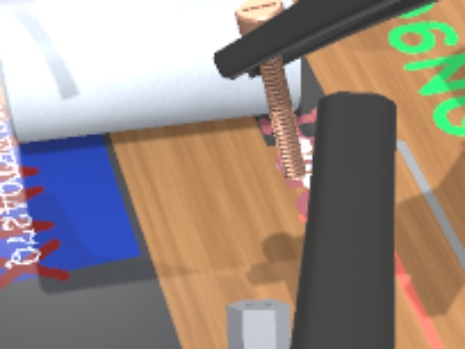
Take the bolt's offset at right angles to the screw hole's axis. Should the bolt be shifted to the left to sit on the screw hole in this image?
Yes
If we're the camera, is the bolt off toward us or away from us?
away from us
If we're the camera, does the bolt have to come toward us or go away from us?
toward us
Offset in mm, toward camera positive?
-4 mm
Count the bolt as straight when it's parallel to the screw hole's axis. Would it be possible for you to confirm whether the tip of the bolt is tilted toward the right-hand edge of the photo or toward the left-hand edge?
It is tilted toward the right-hand edge.
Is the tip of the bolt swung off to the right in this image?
Yes.
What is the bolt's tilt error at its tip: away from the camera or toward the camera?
The tip is off by 27° away from the camera.
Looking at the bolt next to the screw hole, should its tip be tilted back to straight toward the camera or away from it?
Its tip should be tilted back toward the camera.
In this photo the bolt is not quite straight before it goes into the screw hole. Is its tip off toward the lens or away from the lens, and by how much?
Away from the lens, 27°
